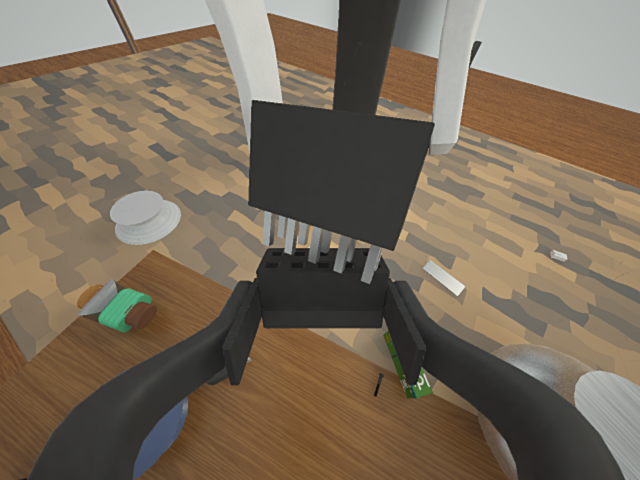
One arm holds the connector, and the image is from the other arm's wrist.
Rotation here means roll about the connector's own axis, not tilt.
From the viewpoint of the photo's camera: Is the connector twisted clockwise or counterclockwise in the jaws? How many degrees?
counterclockwise, 5.6 degrees
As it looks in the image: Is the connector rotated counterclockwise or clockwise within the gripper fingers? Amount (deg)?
counterclockwise, 5.6 degrees
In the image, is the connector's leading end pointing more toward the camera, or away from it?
away
